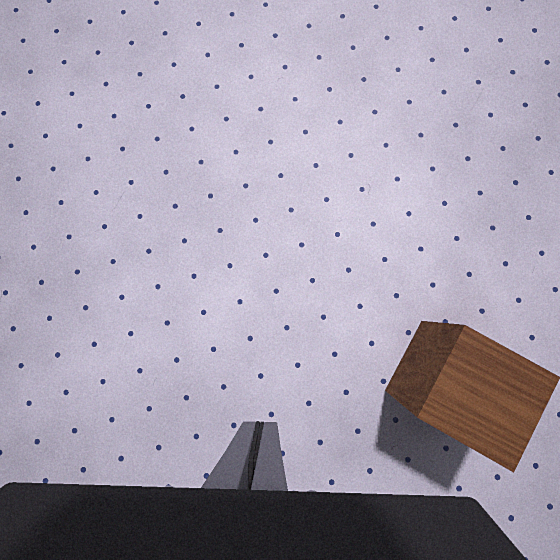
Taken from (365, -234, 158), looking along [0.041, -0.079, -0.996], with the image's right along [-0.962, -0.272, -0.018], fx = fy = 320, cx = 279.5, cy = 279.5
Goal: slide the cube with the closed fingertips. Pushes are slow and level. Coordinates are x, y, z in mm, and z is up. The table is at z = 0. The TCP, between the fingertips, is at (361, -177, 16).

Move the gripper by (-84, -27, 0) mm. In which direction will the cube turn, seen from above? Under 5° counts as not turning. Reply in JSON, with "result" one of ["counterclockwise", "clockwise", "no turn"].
{"result": "counterclockwise"}

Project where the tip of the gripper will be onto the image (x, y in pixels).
(469, 435)

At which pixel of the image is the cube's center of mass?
(460, 384)

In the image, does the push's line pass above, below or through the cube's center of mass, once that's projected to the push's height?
Below it

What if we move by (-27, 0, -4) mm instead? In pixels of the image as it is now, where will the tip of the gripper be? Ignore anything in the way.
(320, 454)
